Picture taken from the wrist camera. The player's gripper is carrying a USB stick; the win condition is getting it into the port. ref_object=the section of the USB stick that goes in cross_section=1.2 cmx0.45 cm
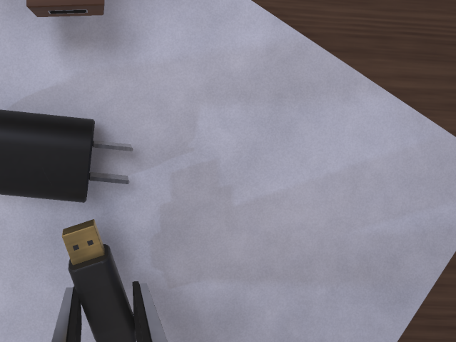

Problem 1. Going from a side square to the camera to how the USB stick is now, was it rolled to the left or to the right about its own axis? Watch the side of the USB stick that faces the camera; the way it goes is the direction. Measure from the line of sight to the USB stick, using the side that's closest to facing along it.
left
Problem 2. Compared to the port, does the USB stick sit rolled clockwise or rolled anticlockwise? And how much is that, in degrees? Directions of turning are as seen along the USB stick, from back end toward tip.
0.0 degrees
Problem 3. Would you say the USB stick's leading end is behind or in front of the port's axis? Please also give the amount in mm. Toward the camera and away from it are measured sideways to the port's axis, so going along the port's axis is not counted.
0.8 mm behind
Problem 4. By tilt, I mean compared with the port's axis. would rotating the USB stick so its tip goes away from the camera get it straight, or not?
yes
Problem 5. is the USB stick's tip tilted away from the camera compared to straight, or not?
no
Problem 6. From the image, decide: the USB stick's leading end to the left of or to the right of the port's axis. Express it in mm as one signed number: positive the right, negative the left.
+0.4
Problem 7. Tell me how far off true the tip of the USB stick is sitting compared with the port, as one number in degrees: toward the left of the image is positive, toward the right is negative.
16.4°
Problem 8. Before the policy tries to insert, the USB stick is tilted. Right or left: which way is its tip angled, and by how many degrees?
Left, 16.4 degrees
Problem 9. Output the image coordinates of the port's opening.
(68, 11)
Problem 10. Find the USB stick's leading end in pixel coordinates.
(78, 227)
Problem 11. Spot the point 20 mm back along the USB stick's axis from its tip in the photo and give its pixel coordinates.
(95, 275)
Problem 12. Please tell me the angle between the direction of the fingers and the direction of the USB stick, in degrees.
97.1
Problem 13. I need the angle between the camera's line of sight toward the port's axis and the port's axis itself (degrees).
78.6
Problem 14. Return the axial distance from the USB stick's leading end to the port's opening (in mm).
75.7
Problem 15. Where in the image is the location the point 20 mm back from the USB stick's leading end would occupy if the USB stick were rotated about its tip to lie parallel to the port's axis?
(80, 283)
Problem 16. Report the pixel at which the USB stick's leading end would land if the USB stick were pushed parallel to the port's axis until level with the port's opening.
(69, 12)
